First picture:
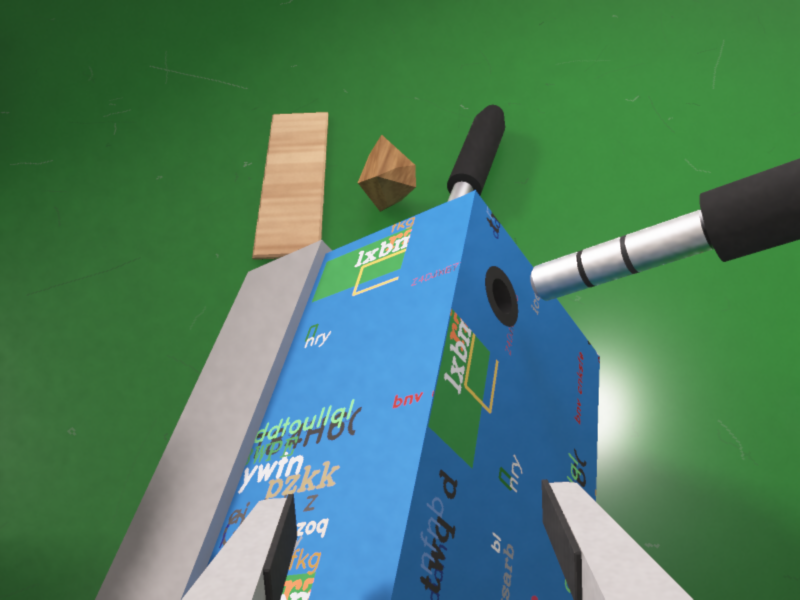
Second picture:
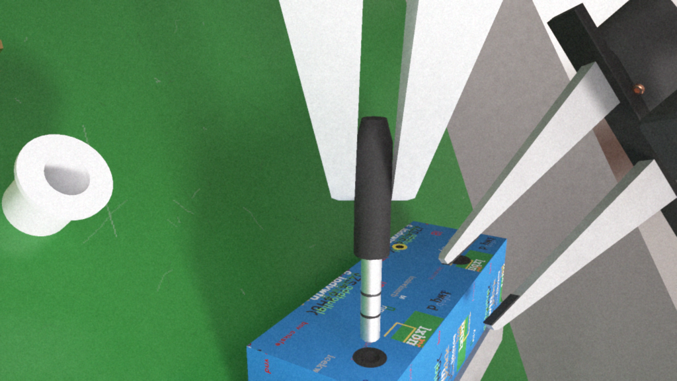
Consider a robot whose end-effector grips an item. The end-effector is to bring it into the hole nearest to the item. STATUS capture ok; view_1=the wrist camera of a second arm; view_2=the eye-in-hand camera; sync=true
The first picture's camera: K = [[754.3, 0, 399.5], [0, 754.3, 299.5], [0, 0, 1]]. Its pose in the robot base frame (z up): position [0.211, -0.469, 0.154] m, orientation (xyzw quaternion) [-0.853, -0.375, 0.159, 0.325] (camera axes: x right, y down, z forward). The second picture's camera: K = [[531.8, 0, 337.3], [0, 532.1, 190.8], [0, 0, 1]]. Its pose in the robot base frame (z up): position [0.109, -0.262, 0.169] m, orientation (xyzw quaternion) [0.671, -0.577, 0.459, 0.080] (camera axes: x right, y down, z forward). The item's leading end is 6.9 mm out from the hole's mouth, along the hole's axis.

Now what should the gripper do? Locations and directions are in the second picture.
It's lined up and straight, so guide it straight in.
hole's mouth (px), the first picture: x=502, y=296
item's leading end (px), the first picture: x=536, y=284
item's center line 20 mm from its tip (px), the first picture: x=648, y=248
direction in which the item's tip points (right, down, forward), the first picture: [-0.79, 0.28, 0.54]
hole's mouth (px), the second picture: x=369, y=357
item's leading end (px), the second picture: x=369, y=338
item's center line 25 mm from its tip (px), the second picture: x=371, y=267
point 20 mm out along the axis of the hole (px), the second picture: x=370, y=302
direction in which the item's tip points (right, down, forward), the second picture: [0.00, 0.96, 0.29]
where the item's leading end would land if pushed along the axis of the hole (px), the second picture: x=369, y=357
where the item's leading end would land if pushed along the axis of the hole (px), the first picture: x=502, y=296
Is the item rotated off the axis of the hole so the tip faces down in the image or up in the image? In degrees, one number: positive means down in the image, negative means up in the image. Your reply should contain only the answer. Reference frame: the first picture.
0
